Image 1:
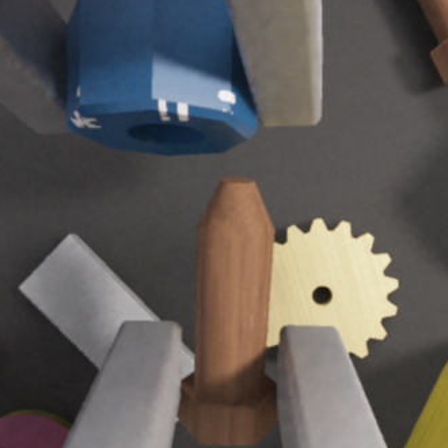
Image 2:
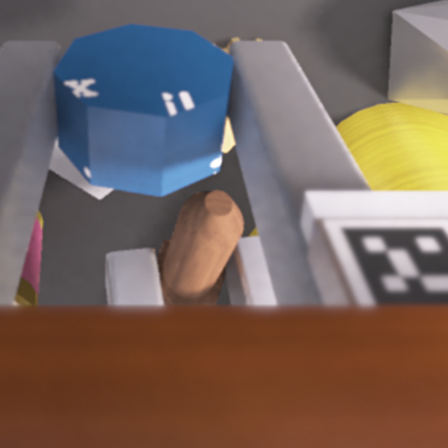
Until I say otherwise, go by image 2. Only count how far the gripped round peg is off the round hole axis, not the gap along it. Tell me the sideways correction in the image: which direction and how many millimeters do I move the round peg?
Left, 17.5 mm
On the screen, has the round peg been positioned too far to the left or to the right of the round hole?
It has been positioned too far to the right.
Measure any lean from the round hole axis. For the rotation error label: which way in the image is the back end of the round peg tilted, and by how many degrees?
Left, 6°
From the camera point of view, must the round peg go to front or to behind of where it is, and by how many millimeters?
To behind, 5.8 mm
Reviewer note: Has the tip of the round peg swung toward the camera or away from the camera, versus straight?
The tip has swung 20° toward the camera.
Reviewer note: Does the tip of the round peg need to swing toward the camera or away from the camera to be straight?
The tip needs to swing 20° away from the camera.
